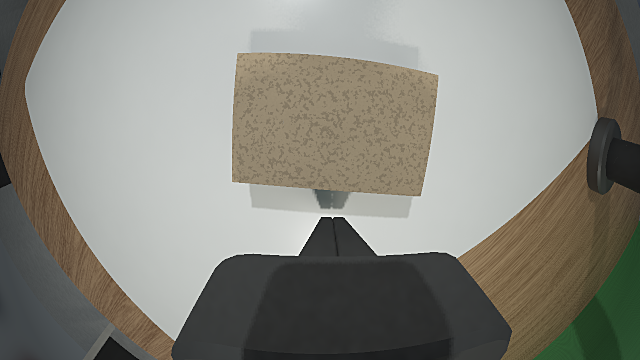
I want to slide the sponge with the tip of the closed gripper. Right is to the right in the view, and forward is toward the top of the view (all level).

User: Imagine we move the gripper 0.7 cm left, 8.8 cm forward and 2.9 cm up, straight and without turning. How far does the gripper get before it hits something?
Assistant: About 2.2 cm

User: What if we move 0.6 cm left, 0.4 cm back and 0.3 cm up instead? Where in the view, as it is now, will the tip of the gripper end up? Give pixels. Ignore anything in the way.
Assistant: (321, 229)

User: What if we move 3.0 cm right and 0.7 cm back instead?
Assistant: (380, 230)

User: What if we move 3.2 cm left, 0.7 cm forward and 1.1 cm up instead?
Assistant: (274, 218)
